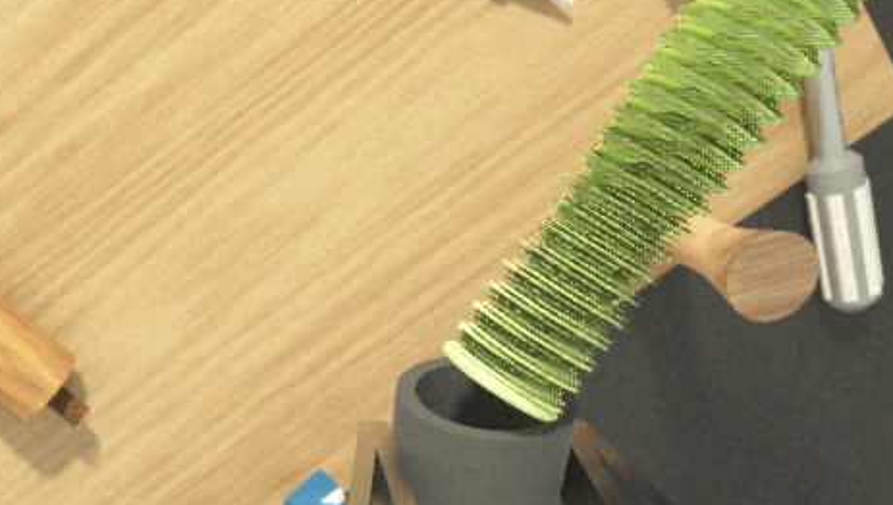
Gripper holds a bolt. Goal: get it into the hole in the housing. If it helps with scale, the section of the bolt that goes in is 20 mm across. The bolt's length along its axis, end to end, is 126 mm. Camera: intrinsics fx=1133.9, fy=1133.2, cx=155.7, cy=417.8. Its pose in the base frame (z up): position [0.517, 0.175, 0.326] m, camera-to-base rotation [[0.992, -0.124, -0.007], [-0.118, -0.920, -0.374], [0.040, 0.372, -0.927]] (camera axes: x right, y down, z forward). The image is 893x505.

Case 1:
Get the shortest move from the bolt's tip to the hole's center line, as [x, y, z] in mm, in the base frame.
[0.9, 0.7, -5.6]
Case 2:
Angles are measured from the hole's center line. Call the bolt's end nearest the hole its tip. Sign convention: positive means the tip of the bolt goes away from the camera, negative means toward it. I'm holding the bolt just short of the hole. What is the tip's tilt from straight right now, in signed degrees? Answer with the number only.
-19
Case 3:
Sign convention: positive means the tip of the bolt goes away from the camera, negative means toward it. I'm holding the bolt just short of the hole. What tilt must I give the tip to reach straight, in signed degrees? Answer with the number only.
19
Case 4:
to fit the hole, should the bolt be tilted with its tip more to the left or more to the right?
right
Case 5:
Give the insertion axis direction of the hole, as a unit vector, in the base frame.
[-0.11, -0.98, -0.14]
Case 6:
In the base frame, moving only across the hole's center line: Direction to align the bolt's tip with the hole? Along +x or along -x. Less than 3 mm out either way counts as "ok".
ok
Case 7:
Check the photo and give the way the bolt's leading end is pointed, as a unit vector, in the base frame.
[-0.60, -0.80, 0.00]
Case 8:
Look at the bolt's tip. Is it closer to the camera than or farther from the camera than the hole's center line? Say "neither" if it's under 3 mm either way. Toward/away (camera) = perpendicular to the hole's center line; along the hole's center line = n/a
closer
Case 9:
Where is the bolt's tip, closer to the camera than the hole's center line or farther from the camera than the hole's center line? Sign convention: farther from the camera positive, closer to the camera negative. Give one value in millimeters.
-5.5
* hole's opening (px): (485, 395)
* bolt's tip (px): (496, 385)
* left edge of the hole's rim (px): (415, 384)
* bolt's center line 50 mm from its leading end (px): (718, 79)
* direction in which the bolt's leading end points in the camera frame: [-0.50, 0.81, 0.31]
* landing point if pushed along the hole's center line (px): (491, 413)
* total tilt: 31 deg
